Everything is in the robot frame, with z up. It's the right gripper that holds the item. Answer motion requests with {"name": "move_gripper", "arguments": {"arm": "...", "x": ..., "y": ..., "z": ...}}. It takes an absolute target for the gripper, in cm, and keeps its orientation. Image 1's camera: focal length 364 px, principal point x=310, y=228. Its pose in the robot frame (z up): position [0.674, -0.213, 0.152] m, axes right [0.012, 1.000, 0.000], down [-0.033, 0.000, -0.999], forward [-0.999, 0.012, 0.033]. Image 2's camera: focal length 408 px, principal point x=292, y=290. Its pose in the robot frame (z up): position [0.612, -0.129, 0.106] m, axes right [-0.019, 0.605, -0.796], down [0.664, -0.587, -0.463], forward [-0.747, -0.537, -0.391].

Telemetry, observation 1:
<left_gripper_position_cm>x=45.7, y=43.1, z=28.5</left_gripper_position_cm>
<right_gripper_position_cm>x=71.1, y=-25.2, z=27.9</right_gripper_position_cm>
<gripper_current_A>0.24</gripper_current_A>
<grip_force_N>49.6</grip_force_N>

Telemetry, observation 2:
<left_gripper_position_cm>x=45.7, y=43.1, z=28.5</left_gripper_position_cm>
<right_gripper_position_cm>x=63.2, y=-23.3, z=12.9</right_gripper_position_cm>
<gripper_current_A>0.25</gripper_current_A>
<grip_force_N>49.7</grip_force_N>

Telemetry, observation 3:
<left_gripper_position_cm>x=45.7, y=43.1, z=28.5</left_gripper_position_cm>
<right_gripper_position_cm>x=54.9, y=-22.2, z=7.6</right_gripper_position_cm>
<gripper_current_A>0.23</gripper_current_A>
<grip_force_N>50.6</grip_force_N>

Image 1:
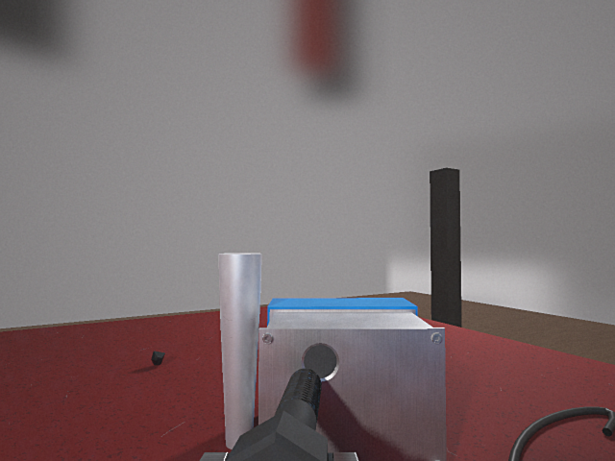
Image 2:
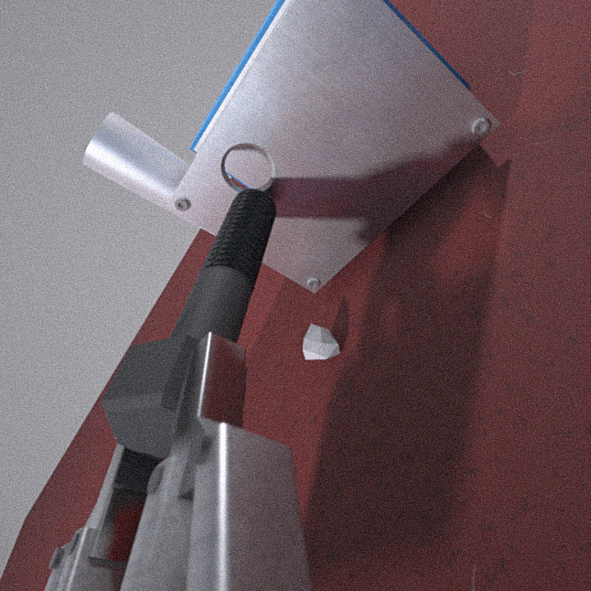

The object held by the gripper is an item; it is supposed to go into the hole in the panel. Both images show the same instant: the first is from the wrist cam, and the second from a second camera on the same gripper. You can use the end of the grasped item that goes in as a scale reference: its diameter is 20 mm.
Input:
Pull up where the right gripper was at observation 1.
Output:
x=71.1, y=-25.2, z=27.9
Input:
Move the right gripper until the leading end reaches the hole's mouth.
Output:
{"name": "move_gripper", "arguments": {"arm": "right", "x": 54.1, "y": -21.3, "z": 8.6}}
